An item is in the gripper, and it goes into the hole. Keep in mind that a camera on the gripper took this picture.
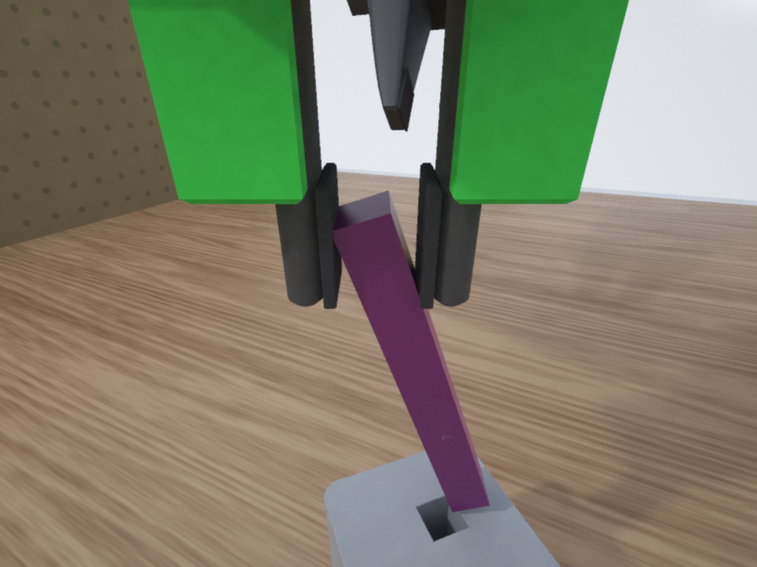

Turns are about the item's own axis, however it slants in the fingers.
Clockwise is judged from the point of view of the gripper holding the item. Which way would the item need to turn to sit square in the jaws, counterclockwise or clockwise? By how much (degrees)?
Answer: 0°
